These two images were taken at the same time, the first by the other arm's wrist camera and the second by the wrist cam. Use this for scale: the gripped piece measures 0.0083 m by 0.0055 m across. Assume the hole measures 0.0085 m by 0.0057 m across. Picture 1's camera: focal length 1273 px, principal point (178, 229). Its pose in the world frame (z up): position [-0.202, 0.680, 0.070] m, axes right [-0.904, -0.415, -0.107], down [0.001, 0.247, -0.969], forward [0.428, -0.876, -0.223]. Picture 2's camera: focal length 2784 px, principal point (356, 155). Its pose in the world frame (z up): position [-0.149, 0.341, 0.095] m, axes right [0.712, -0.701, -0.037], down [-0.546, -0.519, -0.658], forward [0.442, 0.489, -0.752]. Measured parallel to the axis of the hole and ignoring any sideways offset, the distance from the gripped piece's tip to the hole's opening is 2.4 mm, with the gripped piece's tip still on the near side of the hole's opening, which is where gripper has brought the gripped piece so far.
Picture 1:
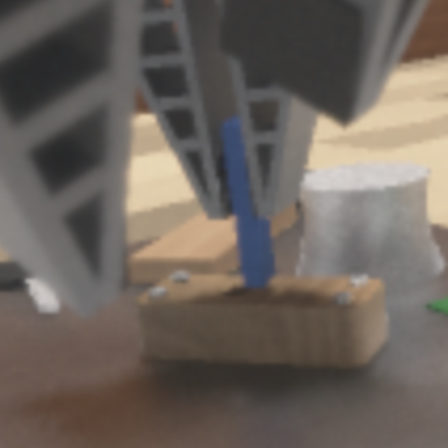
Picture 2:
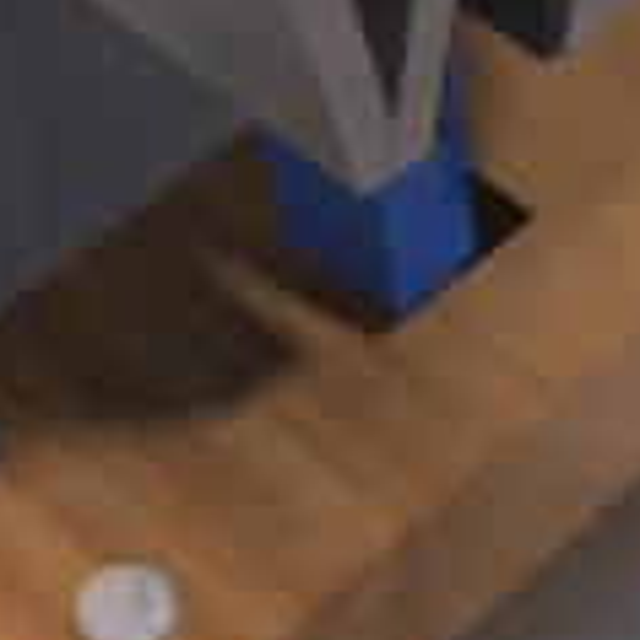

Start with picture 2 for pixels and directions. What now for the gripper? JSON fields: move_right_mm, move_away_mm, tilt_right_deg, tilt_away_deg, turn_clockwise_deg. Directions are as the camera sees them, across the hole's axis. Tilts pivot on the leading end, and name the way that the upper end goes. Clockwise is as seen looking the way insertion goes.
{"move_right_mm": 3.2, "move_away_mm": 4.5, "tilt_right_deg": 4, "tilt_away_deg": -4, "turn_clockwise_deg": 0}
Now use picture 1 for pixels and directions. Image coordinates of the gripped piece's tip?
(259, 280)
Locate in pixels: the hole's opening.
(238, 290)
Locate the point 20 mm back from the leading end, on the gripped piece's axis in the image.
(249, 201)
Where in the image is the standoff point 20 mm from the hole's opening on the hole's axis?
(230, 210)
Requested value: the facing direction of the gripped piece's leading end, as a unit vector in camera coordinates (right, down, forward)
[0.14, 0.94, 0.31]
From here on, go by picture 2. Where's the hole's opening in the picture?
(440, 202)
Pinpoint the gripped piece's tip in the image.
(377, 243)
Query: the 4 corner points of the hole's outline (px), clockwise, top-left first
(343, 190), (420, 131), (538, 215), (460, 277)
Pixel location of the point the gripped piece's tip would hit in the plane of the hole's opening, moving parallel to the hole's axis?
(379, 272)
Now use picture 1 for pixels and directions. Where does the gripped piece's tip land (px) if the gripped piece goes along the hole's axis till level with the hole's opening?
(260, 289)
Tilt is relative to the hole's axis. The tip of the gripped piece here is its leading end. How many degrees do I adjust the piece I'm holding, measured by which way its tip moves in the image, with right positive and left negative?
-2°
